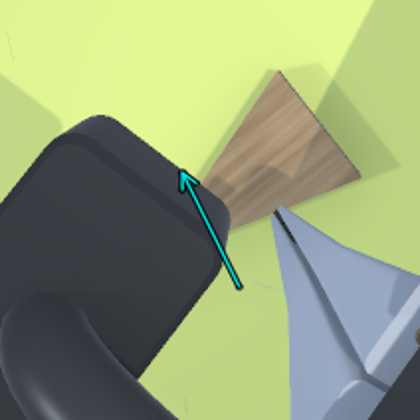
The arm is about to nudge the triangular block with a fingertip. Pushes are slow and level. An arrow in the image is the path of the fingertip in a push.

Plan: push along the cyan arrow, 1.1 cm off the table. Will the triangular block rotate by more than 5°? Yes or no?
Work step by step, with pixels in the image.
The push goes from (239, 287) to (182, 172).
In the image, it goes mostly up.
The center of mass is at (264, 167).
The push's line passes left of the center of mass.
Pushing up, left of the center of mass, turns it clockwise.
Answer: Yes
